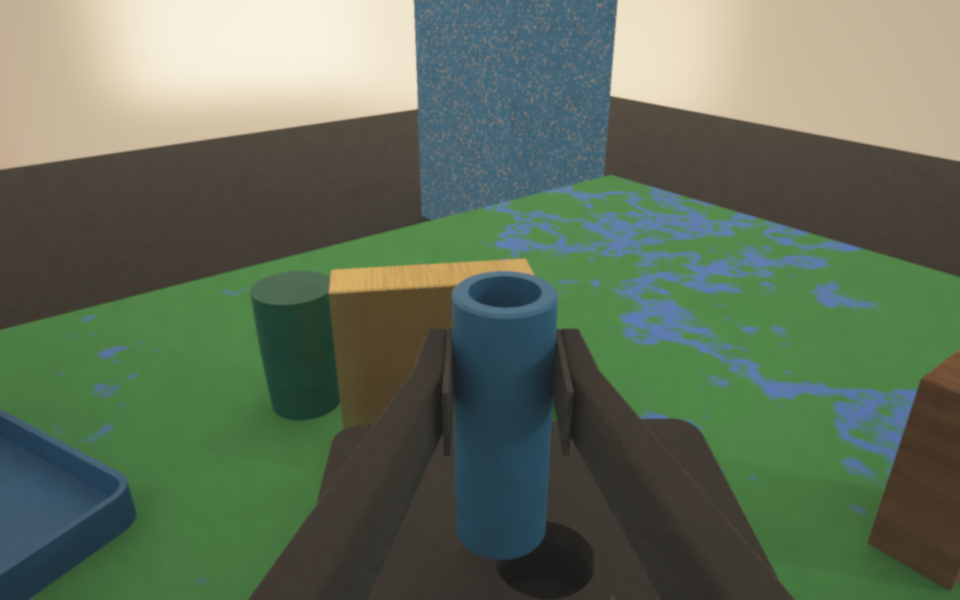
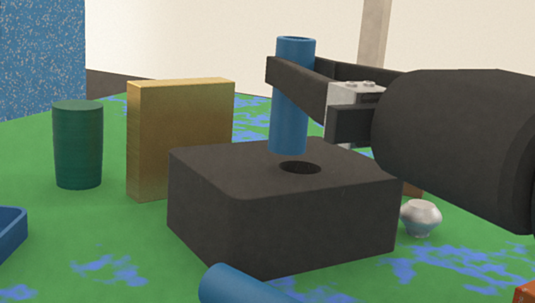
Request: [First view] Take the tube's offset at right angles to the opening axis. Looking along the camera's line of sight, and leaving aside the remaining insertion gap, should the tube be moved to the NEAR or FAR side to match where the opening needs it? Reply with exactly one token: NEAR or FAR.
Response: FAR
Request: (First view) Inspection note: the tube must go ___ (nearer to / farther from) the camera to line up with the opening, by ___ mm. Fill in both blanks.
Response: Farther from, 2.0 mm
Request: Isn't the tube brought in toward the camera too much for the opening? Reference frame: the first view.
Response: Yes
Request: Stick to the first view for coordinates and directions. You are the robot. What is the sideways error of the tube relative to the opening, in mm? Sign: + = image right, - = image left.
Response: -10.8 mm
